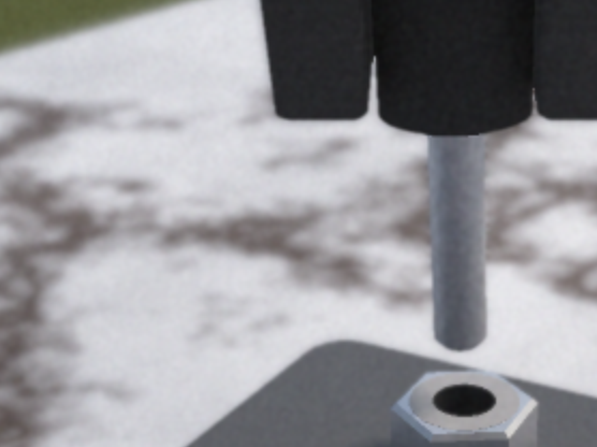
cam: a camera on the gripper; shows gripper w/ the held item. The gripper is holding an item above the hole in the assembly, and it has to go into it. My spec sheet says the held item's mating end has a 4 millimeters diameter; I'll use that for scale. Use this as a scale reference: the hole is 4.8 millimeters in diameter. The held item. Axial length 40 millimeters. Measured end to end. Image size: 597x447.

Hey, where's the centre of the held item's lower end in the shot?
(460,342)
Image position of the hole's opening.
(464,400)
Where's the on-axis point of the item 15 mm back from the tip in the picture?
(456,152)
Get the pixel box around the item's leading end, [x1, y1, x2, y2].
[441, 333, 479, 352]
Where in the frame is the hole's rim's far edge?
(464,384)
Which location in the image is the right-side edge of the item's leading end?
(479,342)
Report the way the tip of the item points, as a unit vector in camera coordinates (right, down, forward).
[0.02, 0.91, 0.41]
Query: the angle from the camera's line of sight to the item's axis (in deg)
60
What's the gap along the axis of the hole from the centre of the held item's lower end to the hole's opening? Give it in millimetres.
4 mm
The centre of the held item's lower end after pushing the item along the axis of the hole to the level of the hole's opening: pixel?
(460,395)
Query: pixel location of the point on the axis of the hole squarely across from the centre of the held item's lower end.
(464,347)
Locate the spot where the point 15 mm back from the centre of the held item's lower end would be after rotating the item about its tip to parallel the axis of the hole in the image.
(461,149)
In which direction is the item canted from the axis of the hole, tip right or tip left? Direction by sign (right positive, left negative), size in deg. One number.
1
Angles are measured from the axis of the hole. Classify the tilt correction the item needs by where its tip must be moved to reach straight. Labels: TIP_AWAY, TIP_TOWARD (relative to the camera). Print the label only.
TIP_TOWARD
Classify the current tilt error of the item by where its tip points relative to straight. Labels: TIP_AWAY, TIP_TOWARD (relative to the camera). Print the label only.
TIP_AWAY
